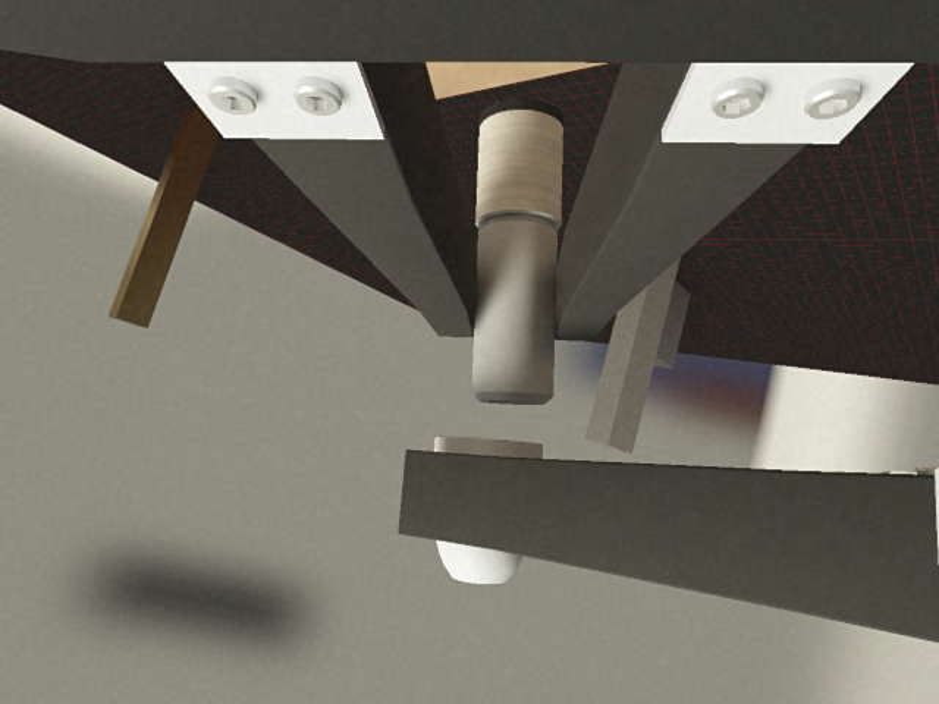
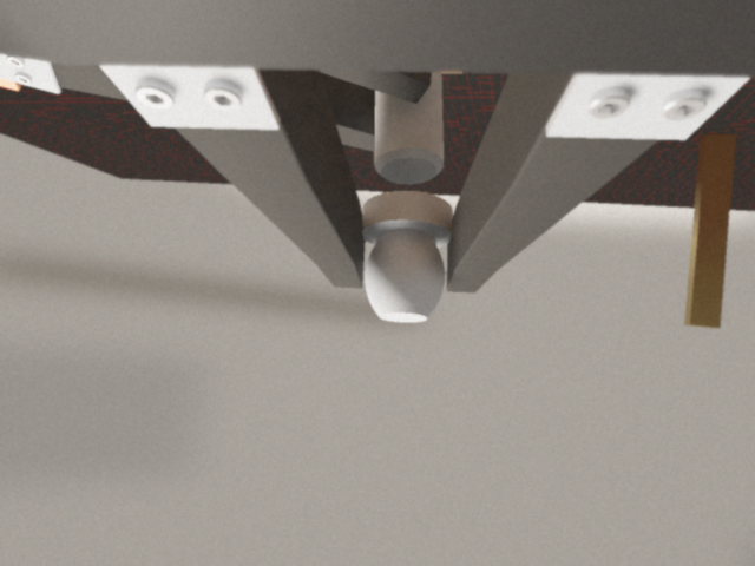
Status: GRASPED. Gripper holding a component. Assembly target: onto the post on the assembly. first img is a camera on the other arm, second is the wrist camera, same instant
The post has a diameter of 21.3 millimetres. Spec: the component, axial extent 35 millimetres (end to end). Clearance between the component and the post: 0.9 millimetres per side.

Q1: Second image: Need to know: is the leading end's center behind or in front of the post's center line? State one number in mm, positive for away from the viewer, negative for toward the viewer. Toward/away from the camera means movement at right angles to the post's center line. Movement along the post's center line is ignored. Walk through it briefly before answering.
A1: The second image: leading end at (407, 209), post at (409, 171)
The first image: leading end at (489, 440), post at (512, 402)
Let g be the gap along the axis, d the offset away from the second image's camera, and s the offset to the right in the second image
s ≈ -0.5 mm
In the second image it looks 11.6 mm out along the axis: 0.89 g + 0.47 d = 11.6
In the first image it looks -5.6 mm across the axis (right is positive): -0.91 d + 0.41 s = -5.6
Solving: g = 9.9 mm, d = 5.9 mm
Answer: +5.9

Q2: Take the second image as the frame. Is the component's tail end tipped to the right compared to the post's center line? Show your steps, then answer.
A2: Leading end at (407, 209)
30 mm back along its center line: (403, 302)
If it were straight, that would be at (408, 302)
The difference has a component of 4.4 px to the left
At about 3.34 px/mm, that's 4.4 / 3.34 = 1.3 mm
Its tail end leans asin(1.3 / 30) = 2° that way, so its leading end points to the right
Answer: No
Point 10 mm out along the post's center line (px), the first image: (510, 441)
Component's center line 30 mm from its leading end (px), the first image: (480, 558)
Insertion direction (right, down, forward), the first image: [0.04, -0.99, 0.13]
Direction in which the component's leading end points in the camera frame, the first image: [0.08, -0.98, 0.16]
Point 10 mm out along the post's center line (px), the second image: (409, 201)
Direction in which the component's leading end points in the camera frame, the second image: [0.05, -0.97, 0.25]
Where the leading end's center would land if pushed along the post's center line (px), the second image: (407, 180)
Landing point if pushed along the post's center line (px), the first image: (490, 402)
